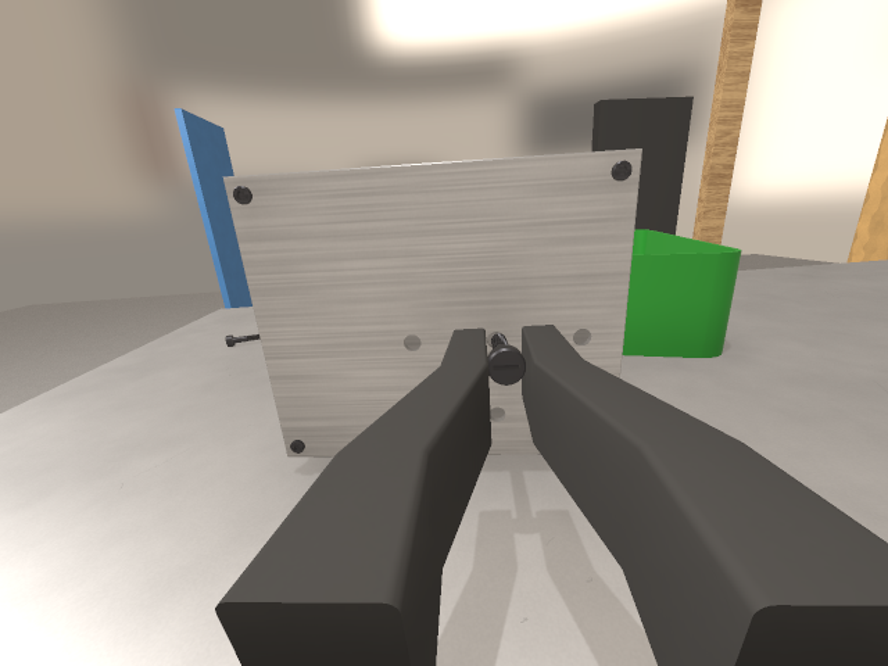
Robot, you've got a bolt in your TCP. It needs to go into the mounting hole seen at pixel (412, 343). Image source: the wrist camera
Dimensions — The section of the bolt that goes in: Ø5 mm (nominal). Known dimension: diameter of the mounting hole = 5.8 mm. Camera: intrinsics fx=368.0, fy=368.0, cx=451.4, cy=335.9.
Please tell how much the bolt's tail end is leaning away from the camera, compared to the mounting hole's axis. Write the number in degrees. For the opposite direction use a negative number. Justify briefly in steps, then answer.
Leading end at [498, 340]
30 mm back along its center line: [506, 366]
If it were straight, that would be at [506, 380]
The difference has a component of 12.9 px closer to the camera
At about 3.75 px/mm, that's 12.9 / 3.75 = 3.4 mm
Its tail end leans asin(3.4 / 30) = 7° that way, so its leading end points farther from the camera
Final answer: -7
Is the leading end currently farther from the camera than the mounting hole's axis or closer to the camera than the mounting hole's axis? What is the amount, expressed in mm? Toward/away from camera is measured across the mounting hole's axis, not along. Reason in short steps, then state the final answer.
Leading end at [498, 340], mounting hole at [412, 343]
Gap along the axis ≈ 1.6 mm
Pushed straight in, it lands at [498, 338]
Its miss has a component of 16.3 px closer to the camera
Scale that way ≈ 2.85 px/mm
Offset = 16.3 / 2.85 = 5.7 mm
Final answer: 5.7 mm closer
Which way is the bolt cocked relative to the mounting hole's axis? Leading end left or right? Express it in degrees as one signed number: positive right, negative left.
1
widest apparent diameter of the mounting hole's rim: 18 px
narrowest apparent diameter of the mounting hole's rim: 16 px
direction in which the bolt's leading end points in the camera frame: [0.06, -0.21, 0.98]
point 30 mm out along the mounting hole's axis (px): [394, 382]
